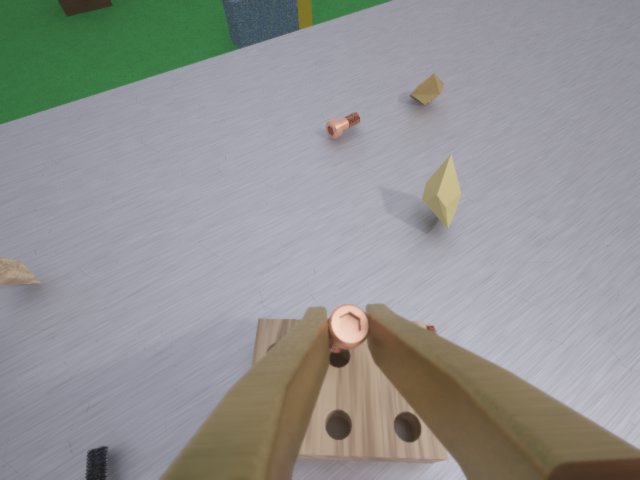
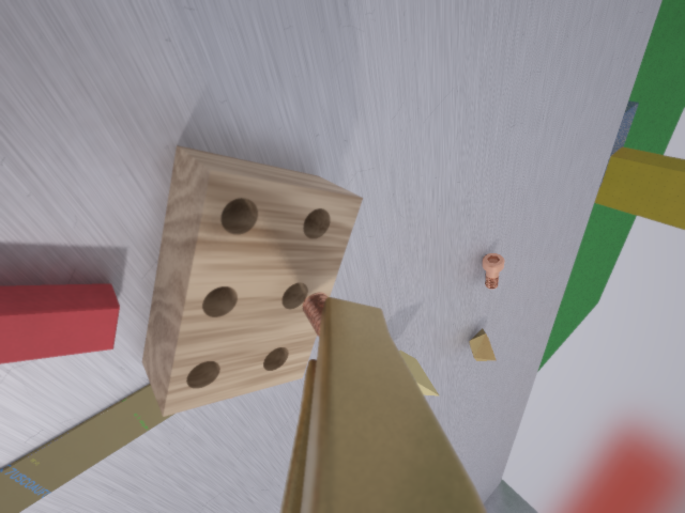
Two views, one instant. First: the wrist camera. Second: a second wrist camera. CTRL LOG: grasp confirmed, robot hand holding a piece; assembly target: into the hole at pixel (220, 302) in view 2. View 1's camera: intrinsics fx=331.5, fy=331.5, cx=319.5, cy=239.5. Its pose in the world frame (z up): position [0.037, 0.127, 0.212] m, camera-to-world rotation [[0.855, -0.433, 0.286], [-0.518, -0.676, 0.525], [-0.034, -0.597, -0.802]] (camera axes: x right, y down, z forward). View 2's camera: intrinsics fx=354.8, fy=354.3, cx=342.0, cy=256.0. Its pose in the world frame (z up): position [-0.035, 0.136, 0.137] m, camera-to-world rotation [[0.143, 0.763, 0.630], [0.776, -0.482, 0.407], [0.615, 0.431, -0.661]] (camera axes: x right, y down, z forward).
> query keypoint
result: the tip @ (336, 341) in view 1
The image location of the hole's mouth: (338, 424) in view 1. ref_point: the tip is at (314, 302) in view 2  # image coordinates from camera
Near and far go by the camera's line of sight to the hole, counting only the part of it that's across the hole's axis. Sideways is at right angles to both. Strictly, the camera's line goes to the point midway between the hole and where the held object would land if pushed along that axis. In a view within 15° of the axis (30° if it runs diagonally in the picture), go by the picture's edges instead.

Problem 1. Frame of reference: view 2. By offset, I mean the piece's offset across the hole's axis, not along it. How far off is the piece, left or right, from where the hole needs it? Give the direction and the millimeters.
26 mm right

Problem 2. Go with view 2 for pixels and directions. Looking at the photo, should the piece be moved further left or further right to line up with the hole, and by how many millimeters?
Further left, 26 mm

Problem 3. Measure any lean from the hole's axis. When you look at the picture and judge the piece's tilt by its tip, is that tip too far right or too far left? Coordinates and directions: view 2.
The tip is too far right.

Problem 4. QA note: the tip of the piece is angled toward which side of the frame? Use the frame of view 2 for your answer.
Right

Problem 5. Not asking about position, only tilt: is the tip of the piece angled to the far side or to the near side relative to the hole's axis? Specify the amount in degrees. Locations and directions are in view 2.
0.8° to the near side

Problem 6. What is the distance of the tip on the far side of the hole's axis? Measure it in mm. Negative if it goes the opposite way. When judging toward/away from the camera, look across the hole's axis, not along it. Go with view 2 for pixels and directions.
+27

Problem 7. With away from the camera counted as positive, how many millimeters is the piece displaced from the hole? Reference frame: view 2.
27 mm
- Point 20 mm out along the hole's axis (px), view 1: (338, 417)
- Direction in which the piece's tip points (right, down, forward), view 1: [-0.12, 0.48, 0.87]
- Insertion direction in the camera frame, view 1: [0.03, 0.60, 0.80]
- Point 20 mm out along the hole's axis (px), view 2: (244, 334)
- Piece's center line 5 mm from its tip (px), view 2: (319, 310)
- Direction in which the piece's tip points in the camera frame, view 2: [-0.46, -0.56, 0.68]
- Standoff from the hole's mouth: 8 mm
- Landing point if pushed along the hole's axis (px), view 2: (304, 293)
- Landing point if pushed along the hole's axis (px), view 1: (336, 346)

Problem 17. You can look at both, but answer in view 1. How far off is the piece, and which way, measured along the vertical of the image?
37 mm toward the top

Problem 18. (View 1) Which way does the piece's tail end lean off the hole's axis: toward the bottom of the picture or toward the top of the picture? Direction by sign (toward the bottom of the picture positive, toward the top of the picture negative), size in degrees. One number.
+7.5
